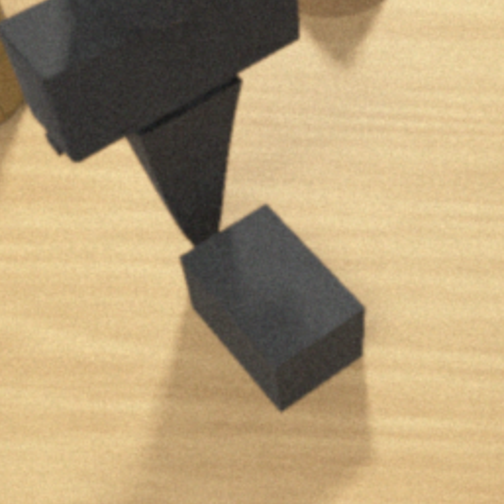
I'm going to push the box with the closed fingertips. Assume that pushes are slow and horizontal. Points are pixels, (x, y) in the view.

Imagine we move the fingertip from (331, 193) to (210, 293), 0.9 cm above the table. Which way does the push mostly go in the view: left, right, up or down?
left

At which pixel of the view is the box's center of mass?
(273, 307)

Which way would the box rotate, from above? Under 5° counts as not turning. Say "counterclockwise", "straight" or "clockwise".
counterclockwise
